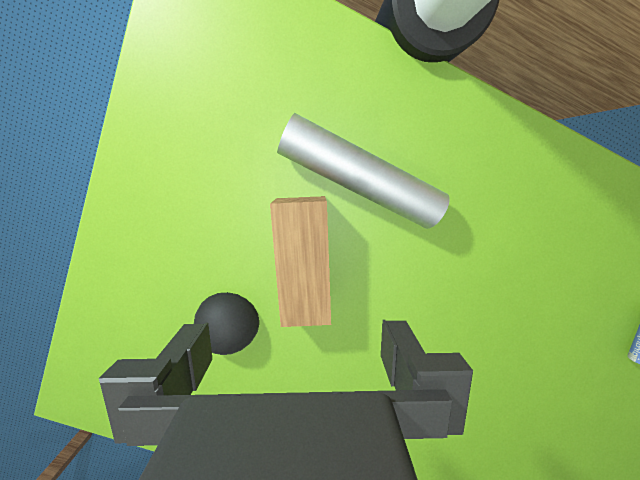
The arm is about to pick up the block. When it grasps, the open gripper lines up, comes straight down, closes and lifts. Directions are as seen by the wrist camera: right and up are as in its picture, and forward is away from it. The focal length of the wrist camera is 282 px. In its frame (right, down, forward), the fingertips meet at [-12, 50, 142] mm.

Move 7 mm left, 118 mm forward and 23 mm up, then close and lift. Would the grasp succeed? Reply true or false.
false

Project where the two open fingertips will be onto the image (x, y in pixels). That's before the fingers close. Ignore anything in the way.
[252, 270] and [346, 269]

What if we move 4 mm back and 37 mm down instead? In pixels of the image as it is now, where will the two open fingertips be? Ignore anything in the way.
[207, 420] and [383, 416]

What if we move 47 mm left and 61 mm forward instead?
[177, 310] and [297, 308]

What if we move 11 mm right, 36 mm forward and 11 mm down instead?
[249, 337] and [385, 335]

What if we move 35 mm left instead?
[141, 341] and [312, 337]
